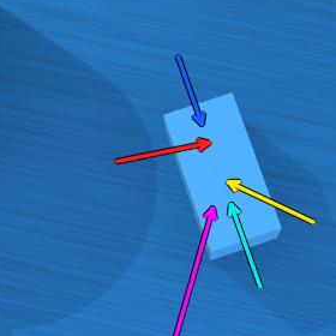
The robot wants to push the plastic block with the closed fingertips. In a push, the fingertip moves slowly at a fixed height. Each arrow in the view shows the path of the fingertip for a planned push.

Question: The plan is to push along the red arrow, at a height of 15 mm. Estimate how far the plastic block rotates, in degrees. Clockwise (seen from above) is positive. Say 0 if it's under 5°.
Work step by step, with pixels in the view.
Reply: The push goes from (116, 161) to (208, 142).
In the view, it goes mostly right.
The center of mass is at (221, 177).
The push's line passes above the center of mass.
Pushing right, above the center of mass, turns it clockwise.
Answer: 36
